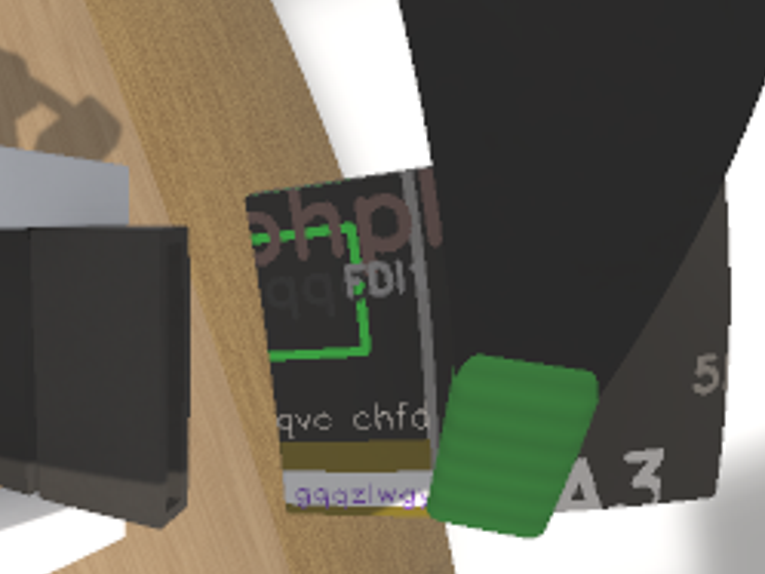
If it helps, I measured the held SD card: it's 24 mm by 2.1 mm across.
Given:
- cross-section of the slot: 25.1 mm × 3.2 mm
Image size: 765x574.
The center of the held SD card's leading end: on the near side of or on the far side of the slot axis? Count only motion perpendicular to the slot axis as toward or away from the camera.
Near side
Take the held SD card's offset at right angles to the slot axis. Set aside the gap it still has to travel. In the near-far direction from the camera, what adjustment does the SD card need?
Move it farther from the camera.
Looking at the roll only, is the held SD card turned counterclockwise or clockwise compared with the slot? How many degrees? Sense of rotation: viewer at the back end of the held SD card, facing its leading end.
6 degrees counterclockwise
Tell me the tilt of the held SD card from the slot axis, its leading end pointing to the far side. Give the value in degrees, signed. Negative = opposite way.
+2
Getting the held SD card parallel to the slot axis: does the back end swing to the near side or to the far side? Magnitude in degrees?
2 degrees to the far side
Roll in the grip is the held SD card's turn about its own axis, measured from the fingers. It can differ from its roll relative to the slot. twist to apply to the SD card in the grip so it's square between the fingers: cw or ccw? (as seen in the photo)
ccw
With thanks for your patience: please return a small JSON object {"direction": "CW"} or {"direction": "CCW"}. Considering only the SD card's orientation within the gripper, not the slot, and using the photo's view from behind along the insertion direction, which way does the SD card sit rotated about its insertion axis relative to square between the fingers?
{"direction": "CW"}
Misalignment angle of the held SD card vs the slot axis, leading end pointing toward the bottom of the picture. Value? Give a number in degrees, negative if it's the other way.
+7
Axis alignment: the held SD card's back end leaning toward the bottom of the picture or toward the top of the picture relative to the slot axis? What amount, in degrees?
7 degrees up
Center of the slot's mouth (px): (176, 381)
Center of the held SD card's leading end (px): (273, 360)
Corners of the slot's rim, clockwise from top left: (166, 244), (182, 241), (181, 499), (166, 512)
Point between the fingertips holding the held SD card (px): (511, 374)
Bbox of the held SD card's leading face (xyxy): [242, 192, 293, 513]
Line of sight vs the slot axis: 65 degrees
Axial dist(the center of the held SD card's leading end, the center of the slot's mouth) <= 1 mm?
No
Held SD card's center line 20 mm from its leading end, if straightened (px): (556, 376)
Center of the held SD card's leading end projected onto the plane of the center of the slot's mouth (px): (128, 346)
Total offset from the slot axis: 0.0099 m
